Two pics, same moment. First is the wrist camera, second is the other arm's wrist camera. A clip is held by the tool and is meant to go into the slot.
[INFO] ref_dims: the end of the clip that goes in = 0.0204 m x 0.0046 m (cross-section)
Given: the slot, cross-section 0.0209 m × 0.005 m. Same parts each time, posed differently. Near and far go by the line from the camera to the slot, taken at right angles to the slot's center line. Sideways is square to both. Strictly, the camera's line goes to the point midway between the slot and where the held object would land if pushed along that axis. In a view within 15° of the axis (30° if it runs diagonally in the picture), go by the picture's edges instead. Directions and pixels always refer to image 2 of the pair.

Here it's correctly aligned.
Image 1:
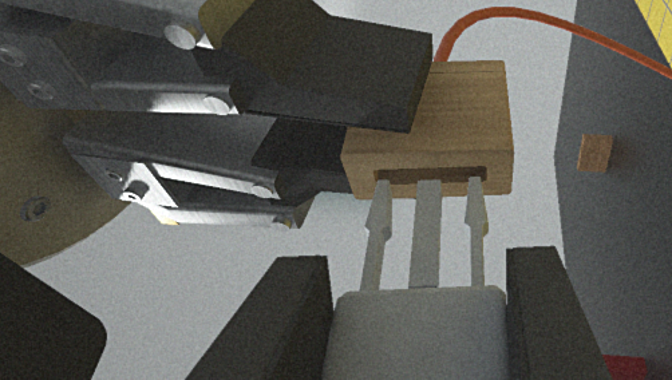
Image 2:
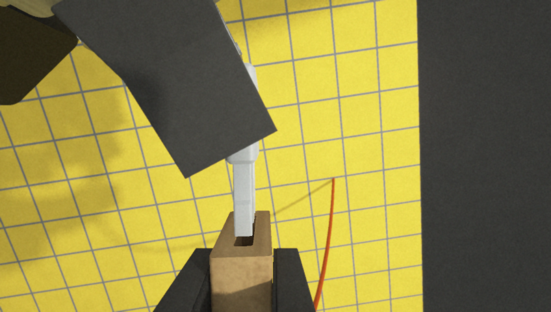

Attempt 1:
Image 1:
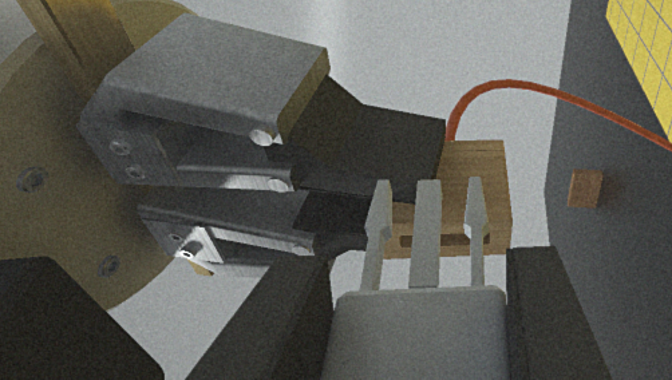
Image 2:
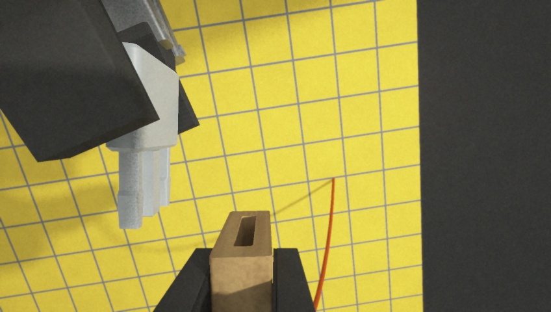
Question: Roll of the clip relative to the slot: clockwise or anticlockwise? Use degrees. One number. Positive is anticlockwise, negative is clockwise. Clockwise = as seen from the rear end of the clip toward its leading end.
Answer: 1.3
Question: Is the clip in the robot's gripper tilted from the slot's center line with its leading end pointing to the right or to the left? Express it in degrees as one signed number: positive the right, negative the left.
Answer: -3.7
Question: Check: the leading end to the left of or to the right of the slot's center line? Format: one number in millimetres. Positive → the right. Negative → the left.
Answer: -26.8
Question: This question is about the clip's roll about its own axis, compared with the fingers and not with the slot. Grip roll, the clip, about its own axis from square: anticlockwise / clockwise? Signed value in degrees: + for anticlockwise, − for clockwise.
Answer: 0.0
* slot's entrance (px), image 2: x=246, y=228
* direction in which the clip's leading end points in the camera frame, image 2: [-0.07, 0.99, 0.10]

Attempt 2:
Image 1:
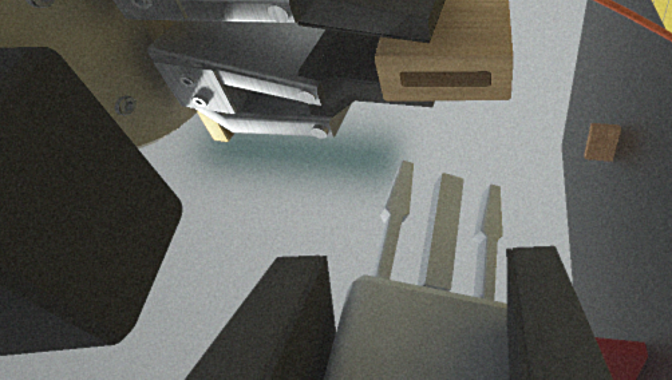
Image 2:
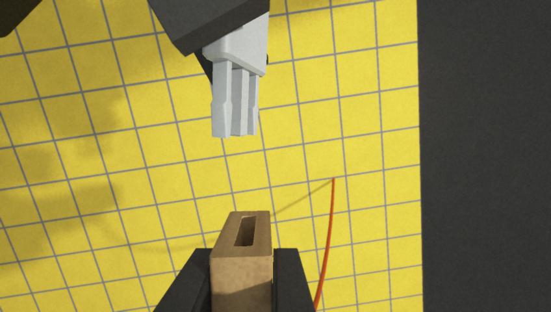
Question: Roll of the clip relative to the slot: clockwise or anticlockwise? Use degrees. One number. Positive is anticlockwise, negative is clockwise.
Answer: -22.7
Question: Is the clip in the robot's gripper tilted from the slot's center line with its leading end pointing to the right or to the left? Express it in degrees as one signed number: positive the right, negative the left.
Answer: -3.0
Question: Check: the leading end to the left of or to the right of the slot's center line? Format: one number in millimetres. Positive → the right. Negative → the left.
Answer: -2.2
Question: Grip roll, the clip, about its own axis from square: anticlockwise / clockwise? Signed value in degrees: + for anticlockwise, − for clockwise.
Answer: -22.4
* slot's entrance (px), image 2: x=246, y=228
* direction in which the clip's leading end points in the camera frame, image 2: [-0.06, 0.98, 0.17]

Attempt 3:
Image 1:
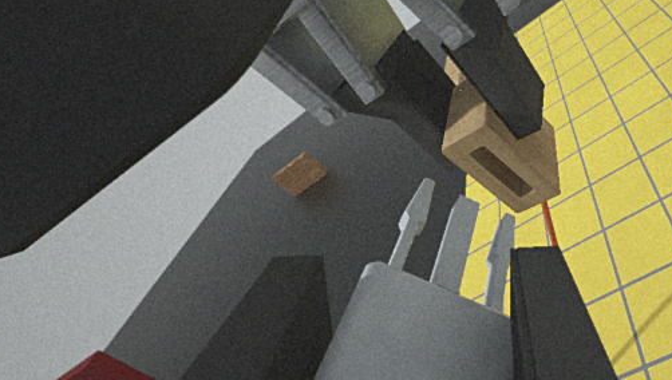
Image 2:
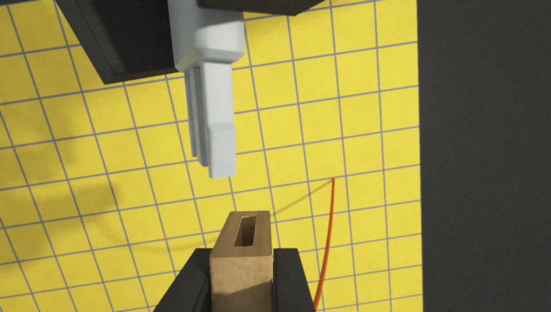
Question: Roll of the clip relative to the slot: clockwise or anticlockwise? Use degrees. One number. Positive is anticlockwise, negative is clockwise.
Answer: 28.2
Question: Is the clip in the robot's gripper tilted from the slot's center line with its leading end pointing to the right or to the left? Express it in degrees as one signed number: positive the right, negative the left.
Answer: 1.2
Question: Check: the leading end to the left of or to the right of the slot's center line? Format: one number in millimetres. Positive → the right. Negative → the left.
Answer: -8.2
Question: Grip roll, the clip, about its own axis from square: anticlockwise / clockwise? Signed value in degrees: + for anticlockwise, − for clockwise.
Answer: -23.0
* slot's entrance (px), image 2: x=246, y=228
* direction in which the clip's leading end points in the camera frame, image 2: [-0.01, 0.97, 0.26]
